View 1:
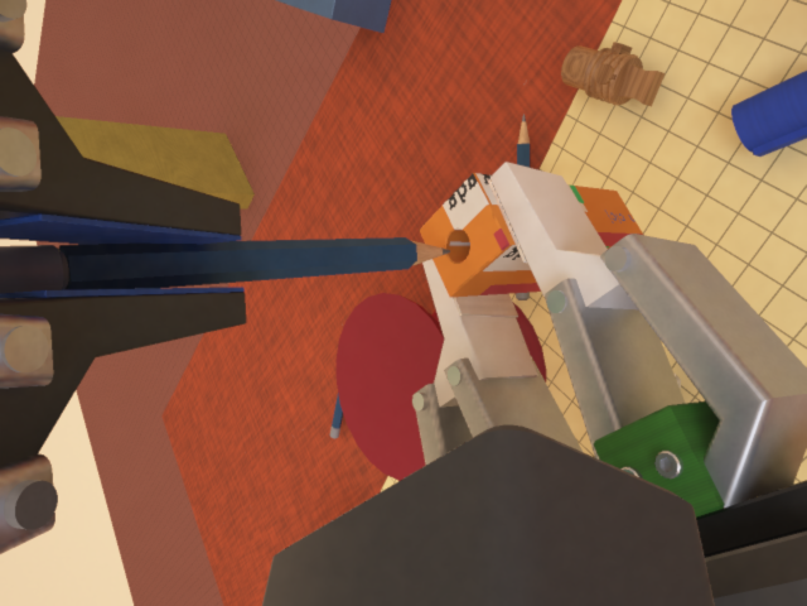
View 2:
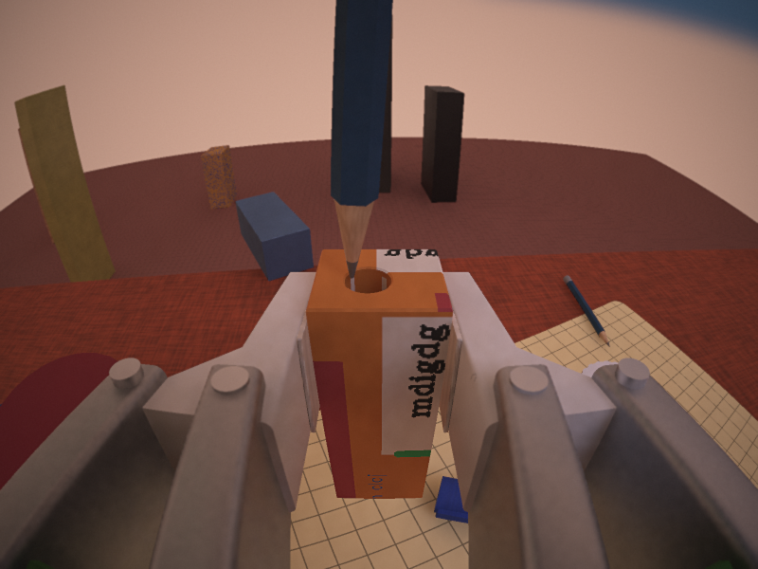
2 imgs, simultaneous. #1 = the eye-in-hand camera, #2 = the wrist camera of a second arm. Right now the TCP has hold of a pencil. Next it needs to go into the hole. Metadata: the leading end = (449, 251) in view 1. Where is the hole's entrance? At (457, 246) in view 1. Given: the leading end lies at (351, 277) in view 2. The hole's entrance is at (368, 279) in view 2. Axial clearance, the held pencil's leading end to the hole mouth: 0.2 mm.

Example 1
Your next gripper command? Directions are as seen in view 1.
Tilt the pencil's back end 6 degrees further from the camera, pivoting on its leading end. Shift the pencil 0.001 m toward the top of the picture and 0.002 m nearer to the camera. Then slide it straight in.

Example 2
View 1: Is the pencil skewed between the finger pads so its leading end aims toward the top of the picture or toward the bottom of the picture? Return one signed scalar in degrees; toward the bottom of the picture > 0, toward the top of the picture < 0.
-2
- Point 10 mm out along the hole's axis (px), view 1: (425, 245)
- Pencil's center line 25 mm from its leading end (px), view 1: (372, 255)
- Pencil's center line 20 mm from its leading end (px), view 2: (355, 161)
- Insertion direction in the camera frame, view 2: [0.00, 0.85, 0.53]
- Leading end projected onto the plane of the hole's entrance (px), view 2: (351, 278)
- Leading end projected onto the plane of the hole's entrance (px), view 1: (449, 251)

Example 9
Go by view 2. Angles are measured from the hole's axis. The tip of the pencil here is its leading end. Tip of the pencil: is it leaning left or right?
Left.

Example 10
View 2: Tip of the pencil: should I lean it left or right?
Right.

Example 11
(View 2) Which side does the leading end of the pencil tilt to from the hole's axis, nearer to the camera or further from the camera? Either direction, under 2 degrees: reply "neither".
Further

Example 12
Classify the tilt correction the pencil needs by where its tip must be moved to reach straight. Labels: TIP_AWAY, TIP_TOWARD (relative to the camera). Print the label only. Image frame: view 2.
TIP_TOWARD
